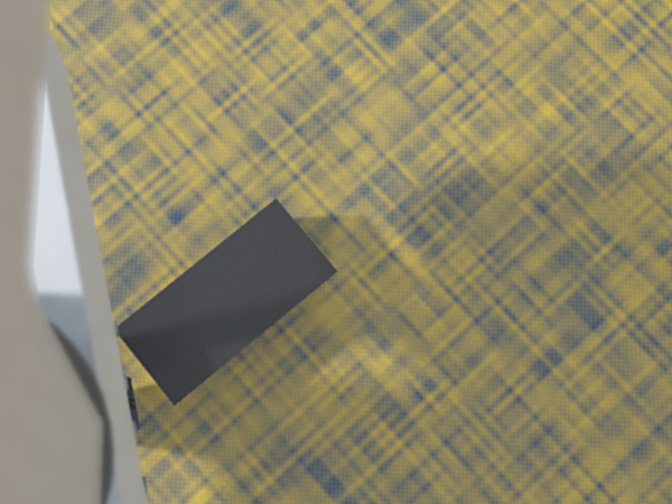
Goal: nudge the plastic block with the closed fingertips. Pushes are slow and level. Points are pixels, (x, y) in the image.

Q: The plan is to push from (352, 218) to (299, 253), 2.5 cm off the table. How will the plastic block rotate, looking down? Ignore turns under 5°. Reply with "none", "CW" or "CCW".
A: none

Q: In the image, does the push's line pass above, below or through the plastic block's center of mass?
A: Through it

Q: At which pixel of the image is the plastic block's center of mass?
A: (225, 304)
